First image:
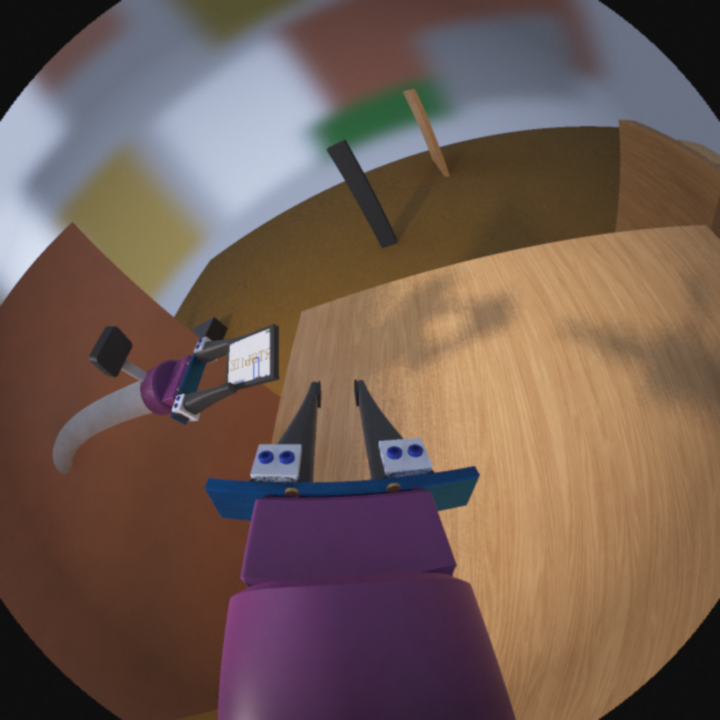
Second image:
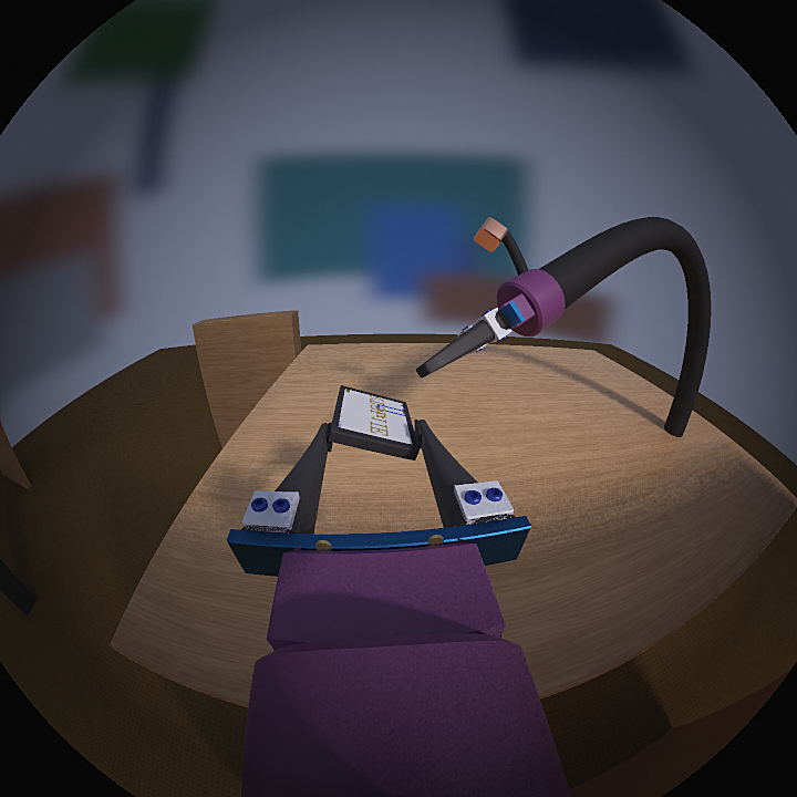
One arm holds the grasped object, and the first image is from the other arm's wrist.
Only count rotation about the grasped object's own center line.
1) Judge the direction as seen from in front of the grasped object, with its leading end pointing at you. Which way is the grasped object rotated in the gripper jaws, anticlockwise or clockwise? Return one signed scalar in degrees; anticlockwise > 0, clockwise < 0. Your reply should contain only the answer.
+18
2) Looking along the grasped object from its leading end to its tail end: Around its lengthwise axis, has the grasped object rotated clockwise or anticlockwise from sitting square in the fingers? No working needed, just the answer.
Anticlockwise
